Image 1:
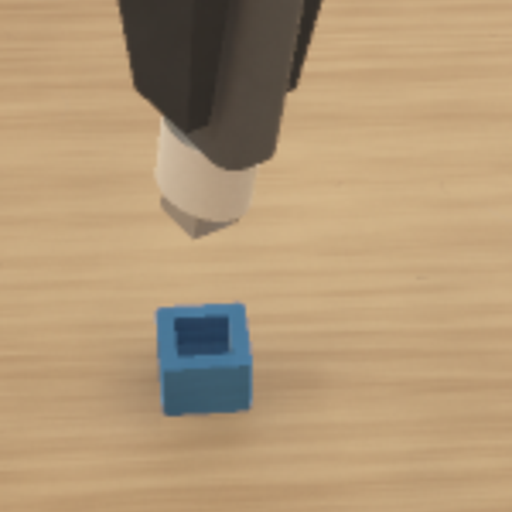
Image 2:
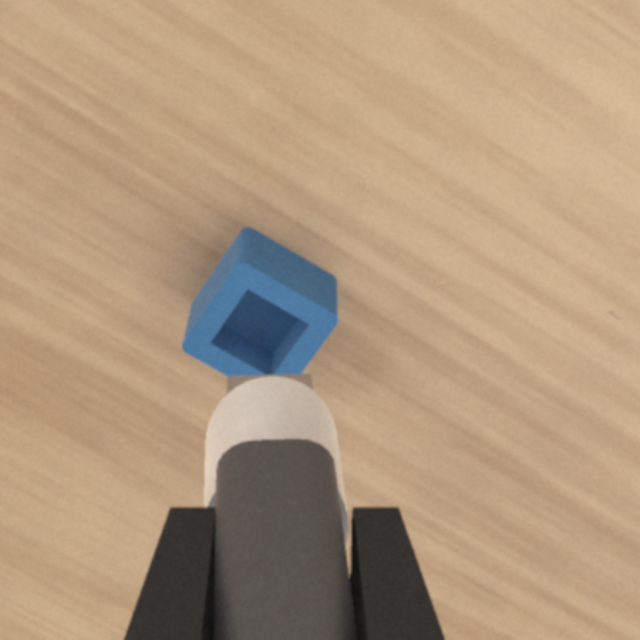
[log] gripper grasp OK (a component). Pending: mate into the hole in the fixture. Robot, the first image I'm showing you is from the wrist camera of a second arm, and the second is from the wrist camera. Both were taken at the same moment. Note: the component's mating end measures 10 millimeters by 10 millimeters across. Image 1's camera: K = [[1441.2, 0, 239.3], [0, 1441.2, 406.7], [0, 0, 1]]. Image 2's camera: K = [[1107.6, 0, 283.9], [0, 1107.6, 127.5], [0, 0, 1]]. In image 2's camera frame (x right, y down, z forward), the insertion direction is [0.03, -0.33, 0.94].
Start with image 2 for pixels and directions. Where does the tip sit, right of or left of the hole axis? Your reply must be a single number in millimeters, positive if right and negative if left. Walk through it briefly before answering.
Tip at [269, 406], hole at [259, 333]
Gap along the axis ≈ 24.7 mm
Pushed straight in, it lands at [277, 308]
Its miss has a component of 15.2 px right
Scale that way ≈ 7.01 px/mm
Offset = 15.2 / 7.01 = 2.2 mm
Answer: 2.2

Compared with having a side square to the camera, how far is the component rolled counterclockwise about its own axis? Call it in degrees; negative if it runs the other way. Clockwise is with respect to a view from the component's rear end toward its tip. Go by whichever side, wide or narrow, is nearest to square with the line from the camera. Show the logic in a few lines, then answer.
Across its tip, its midline runs from [230, 408] to [308, 405]
Square to the camera, that would run from [230, 409] to [308, 404]
So it's rolled about 2° clockwise
Answer: -2

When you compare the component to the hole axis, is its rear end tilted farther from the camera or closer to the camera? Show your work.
If it were straight, the component would be seen about 33° from end-on
It's seen about 39° from end-on
Its rear end leans 39 - 33 = 6° farther from the camera, so its tip points closer to the camera
Answer: farther

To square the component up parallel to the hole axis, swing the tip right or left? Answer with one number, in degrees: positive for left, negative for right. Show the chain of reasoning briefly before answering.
Tip at [269, 406]
30 mm back along its center line: [280, 607]
If it were straight, that would be at [255, 584]
The difference has a component of 27.1 px right
At about 10.43 px/mm, that's 27.1 / 10.43 = 2.6 mm
Its rear end leans asin(2.6 / 30) = 5° that way, so its tip points left
Answer: -5

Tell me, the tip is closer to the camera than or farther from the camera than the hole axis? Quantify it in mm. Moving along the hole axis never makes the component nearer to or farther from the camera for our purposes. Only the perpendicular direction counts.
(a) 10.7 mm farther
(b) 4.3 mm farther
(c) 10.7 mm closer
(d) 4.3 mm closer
d

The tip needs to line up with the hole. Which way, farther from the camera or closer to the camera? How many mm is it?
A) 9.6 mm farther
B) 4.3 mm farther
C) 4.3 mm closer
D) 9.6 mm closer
B

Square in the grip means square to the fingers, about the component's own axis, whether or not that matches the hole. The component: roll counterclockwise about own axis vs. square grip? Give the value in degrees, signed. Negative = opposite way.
0

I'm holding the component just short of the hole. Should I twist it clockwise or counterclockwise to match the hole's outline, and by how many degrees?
Clockwise, 32 degrees.

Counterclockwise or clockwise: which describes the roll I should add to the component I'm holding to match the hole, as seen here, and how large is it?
Clockwise, 32°.
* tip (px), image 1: [199, 215]
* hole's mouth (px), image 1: [203, 335]
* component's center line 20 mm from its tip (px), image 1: [212, 124]
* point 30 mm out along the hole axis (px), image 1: [201, 208]
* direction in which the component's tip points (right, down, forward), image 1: [-0.13, 0.66, 0.74]
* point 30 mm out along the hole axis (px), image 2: [246, 461]
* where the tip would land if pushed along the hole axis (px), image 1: [201, 318]

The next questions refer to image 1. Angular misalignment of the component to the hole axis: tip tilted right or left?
left

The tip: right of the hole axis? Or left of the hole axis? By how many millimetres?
0.3 mm left

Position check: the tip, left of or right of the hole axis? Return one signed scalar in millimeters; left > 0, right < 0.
0.3
